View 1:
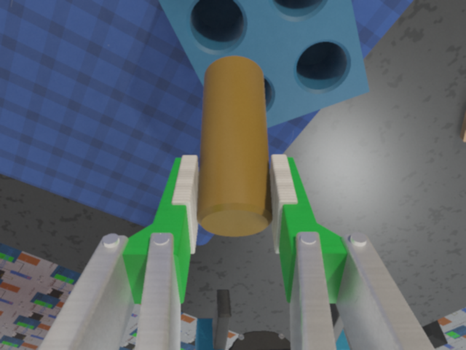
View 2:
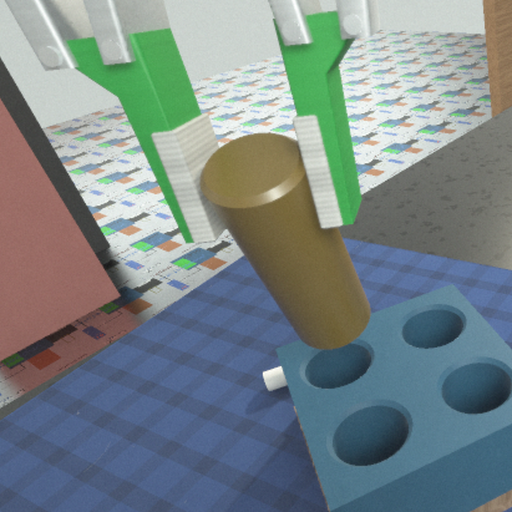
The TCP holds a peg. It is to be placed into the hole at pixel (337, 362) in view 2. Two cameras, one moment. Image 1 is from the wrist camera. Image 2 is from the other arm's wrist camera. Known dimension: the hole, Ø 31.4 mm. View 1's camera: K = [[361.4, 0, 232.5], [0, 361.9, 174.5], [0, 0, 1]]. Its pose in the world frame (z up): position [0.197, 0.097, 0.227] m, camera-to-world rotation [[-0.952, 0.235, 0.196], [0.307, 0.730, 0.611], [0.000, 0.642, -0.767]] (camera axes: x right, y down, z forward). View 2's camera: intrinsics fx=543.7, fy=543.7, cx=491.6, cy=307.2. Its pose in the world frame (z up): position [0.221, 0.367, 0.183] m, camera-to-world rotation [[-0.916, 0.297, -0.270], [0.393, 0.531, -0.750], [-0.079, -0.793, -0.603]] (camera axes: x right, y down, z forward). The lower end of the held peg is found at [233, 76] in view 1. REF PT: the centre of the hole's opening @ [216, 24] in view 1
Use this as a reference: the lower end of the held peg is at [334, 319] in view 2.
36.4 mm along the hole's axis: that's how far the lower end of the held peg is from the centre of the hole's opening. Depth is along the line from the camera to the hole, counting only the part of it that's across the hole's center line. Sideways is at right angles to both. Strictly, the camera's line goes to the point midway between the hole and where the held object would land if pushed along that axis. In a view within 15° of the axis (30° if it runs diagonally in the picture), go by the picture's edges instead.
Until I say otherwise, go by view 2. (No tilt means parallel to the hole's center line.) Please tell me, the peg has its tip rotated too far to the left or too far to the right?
Too far to the right.
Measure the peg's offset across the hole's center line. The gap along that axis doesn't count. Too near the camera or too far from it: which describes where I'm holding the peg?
Too near the camera.
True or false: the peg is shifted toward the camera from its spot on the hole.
True
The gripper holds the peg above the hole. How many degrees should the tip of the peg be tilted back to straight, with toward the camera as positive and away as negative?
+18.3°
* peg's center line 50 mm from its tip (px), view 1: [234, 156]
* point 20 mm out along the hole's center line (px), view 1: [215, 36]
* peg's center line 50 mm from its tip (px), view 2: [292, 239]
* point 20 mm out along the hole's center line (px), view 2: [326, 329]
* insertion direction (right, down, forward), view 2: [0.08, 0.79, 0.60]
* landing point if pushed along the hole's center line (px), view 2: [354, 381]
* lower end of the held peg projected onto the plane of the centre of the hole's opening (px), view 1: [233, 50]
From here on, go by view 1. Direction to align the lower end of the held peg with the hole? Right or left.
left
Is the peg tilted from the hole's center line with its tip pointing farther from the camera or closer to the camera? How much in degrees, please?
closer, 19.2°
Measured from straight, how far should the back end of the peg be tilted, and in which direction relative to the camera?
19.2°, toward the camera
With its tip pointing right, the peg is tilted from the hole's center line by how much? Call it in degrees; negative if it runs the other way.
-1.2
